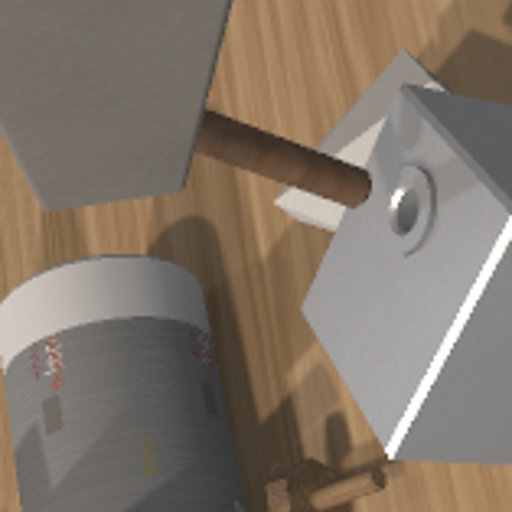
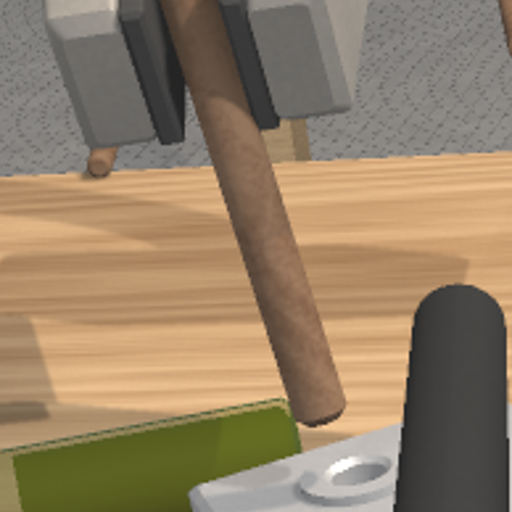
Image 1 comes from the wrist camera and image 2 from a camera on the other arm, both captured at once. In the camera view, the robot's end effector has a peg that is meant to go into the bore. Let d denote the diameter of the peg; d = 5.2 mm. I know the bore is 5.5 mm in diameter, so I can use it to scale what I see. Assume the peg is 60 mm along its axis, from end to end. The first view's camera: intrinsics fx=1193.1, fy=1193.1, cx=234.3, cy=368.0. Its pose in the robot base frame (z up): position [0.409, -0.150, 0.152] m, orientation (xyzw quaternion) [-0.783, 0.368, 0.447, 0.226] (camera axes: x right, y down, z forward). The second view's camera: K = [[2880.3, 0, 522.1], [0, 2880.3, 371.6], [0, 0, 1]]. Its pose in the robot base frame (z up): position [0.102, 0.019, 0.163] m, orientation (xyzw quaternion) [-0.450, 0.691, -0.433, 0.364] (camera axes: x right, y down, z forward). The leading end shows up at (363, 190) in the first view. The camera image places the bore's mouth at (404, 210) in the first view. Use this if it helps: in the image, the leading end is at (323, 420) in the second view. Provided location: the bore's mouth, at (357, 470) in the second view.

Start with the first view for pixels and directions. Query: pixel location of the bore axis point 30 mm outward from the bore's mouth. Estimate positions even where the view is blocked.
(193, 176)

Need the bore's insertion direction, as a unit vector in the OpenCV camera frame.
[0.89, 0.07, 0.45]

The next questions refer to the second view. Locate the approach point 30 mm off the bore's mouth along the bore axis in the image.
(291, 177)

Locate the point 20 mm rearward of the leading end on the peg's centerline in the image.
(260, 222)

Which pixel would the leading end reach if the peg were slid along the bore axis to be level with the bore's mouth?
(335, 473)

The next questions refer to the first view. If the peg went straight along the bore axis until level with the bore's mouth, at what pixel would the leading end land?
(400, 196)

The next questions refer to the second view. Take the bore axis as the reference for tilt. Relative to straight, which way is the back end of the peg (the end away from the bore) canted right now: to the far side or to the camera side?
Far side

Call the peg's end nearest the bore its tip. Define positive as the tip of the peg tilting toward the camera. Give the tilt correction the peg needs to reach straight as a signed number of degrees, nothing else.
-8.1

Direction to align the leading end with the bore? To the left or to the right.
Right

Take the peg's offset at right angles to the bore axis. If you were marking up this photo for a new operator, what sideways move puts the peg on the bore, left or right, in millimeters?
Right, 2 mm

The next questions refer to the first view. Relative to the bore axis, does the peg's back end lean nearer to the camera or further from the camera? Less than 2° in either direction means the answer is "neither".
neither
